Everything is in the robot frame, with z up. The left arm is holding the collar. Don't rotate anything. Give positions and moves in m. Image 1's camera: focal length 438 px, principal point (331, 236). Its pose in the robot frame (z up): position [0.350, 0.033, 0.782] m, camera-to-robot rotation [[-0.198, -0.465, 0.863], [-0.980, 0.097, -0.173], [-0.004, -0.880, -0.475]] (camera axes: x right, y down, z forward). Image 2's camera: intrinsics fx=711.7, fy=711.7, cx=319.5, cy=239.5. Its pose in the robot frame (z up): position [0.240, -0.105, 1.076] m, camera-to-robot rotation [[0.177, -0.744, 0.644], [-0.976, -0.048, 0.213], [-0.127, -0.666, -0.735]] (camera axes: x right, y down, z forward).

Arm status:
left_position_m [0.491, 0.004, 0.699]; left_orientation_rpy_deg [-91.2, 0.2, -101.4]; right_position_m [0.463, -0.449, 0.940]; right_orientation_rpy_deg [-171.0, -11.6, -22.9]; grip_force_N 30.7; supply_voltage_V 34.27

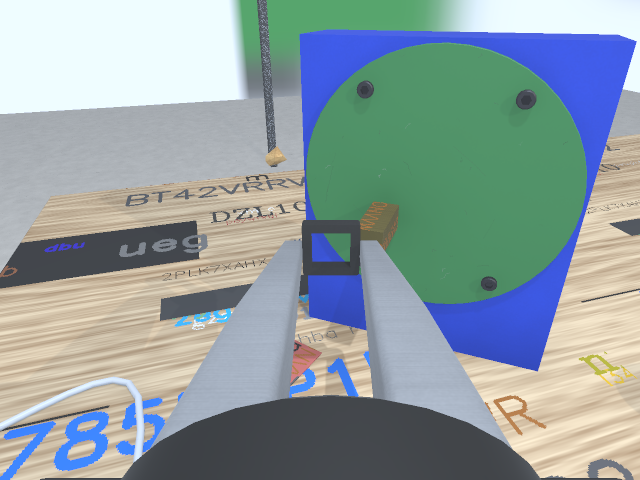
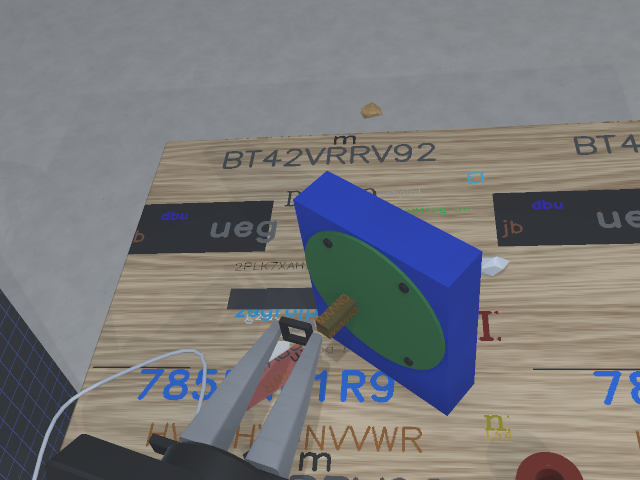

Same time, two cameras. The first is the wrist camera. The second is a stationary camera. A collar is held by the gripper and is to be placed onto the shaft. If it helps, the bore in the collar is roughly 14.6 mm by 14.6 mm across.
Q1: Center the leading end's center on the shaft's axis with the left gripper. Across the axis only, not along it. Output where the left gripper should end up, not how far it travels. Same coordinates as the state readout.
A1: [0.485, -0.006, 0.697]
